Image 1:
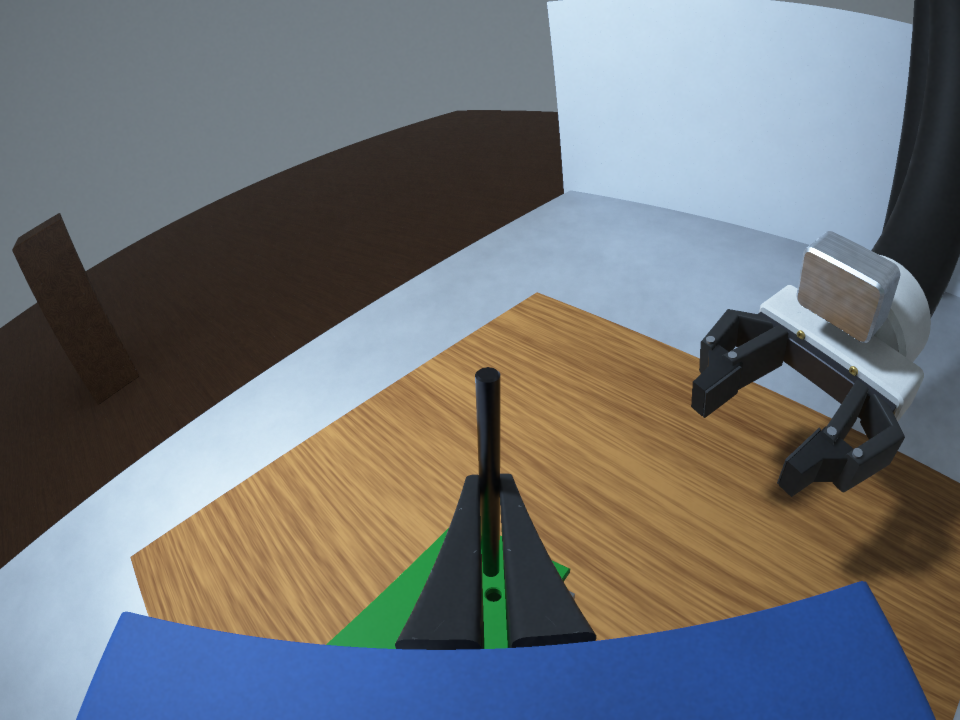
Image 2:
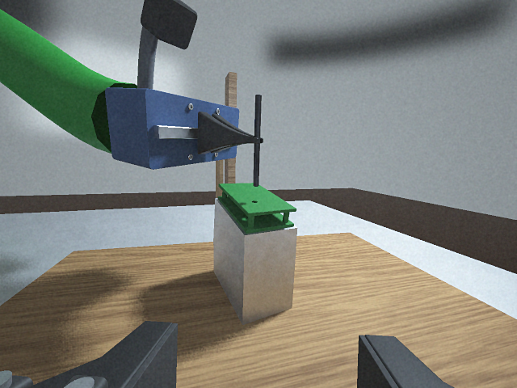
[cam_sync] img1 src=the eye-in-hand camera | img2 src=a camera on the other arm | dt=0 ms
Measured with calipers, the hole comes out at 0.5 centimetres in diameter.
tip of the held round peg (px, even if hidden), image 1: (491, 570)
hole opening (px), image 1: (493, 594)
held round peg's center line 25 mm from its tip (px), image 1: (490, 518)
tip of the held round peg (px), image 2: (255, 186)
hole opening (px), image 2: (254, 201)
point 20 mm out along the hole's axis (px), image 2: (256, 178)
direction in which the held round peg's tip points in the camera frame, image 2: [-0.03, 0.96, 0.29]
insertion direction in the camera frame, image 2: [-0.10, 0.95, 0.30]
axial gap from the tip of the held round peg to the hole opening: 13.5 mm
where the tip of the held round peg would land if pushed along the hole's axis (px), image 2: (254, 201)
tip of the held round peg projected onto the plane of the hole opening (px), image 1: (492, 595)

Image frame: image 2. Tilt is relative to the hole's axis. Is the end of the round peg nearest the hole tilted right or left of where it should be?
right

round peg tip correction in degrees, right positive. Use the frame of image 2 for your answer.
-4.1

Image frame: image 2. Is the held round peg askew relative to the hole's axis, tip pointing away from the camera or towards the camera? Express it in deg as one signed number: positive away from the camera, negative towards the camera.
-1.0
